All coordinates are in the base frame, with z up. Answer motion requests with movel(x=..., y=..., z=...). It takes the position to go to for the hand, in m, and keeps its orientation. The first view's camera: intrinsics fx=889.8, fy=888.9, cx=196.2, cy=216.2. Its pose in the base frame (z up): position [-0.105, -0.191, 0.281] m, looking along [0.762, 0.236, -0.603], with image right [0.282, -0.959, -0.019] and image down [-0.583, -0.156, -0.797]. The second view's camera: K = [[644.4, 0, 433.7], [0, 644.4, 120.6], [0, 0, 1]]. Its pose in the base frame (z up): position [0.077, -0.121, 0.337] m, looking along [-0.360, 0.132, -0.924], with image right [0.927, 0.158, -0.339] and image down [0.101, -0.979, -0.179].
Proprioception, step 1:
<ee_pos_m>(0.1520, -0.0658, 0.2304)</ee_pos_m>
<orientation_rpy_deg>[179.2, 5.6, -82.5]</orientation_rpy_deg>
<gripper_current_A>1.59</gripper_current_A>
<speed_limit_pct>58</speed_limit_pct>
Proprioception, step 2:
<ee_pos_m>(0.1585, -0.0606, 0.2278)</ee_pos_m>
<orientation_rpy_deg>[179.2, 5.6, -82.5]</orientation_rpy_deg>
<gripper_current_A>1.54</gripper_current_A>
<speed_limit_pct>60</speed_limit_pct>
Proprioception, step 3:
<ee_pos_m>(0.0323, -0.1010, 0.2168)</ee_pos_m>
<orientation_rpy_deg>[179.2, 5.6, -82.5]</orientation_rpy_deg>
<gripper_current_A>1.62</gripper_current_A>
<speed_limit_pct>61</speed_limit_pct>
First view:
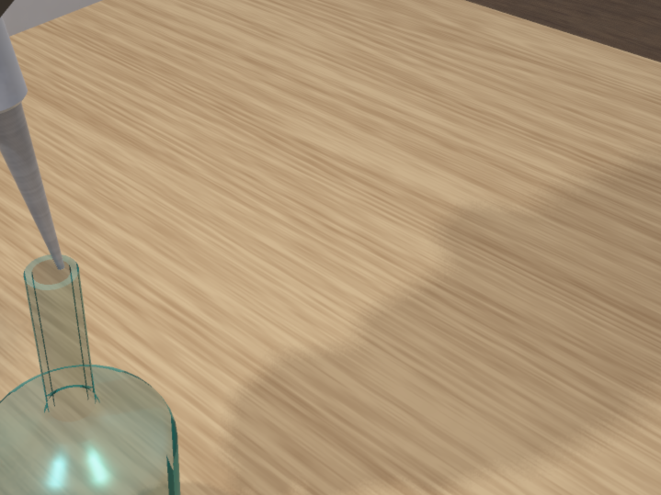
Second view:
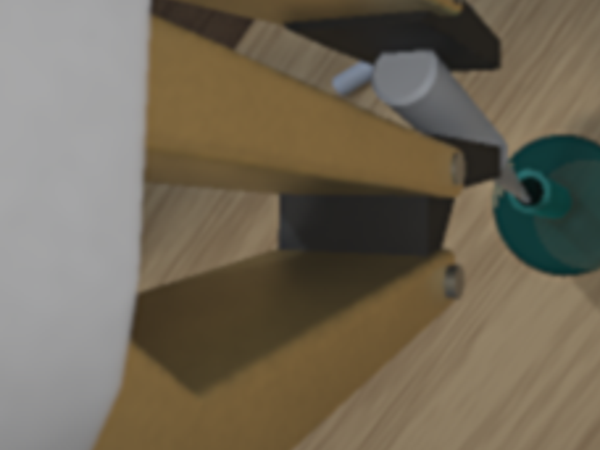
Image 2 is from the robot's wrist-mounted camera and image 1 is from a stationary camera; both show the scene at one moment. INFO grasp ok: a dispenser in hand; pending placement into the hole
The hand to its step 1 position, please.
movel(x=0.1520, y=-0.0658, z=0.2304)
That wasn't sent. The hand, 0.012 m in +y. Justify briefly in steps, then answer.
Now at (0.0323, -0.1010, 0.2168)
Move by (0.0000, 0.0120, 0.0000)
x: 0.0323 + 0.0000 = 0.0323
y: -0.1010 + 0.0120 = -0.0890
z: 0.2168 + 0.0000 = 0.2168
So: movel(x=0.0323, y=-0.0890, z=0.2168)
